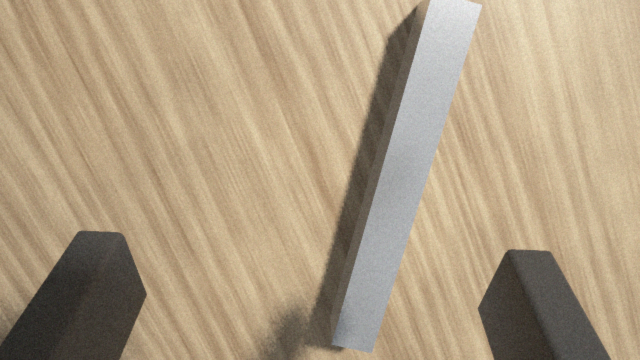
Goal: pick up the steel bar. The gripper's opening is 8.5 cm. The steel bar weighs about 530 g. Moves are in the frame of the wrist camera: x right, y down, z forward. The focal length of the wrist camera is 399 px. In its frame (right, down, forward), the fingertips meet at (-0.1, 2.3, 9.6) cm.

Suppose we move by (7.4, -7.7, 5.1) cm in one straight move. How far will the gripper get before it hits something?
All the way

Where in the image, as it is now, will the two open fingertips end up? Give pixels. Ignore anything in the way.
(401, 25) and (631, 36)

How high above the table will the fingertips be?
2.6 cm

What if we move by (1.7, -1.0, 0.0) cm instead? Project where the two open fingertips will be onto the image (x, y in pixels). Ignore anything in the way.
(208, 222) and (560, 238)

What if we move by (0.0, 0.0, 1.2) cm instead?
(158, 256) and (470, 269)
